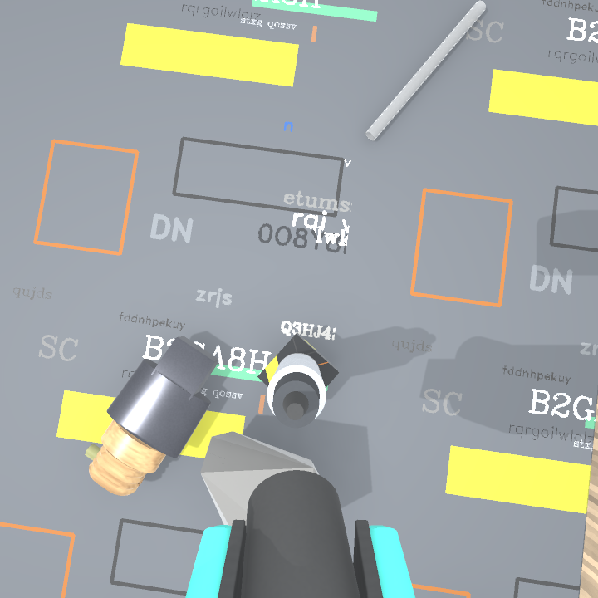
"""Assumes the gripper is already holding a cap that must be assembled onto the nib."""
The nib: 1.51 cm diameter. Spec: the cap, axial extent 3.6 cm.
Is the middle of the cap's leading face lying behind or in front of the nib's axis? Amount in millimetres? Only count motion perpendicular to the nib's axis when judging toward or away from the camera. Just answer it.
12.1 mm behind
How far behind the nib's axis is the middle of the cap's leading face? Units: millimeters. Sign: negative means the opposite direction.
+12.1
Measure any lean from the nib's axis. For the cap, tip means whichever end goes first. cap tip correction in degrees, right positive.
5.7
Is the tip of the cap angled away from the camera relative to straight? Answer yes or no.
no
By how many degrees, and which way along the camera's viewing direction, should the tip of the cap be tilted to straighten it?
20.3° away from the camera
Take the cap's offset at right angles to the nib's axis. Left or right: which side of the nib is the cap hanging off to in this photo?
right
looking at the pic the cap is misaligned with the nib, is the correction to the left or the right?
to the left
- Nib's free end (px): [295, 411]
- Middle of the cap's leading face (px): [293, 507]
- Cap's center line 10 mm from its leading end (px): [297, 554]
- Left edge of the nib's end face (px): [286, 411]
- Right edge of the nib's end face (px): [303, 412]
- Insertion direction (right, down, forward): [0.01, 0.06, 1.00]
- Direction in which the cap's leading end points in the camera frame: [-0.07, -0.29, 0.95]
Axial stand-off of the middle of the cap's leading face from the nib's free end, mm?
Hard to tell from nearly end-on: roughly 23 to 35 mm. A look from the side would help.
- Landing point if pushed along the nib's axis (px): [296, 458]
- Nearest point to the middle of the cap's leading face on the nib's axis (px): [292, 443]
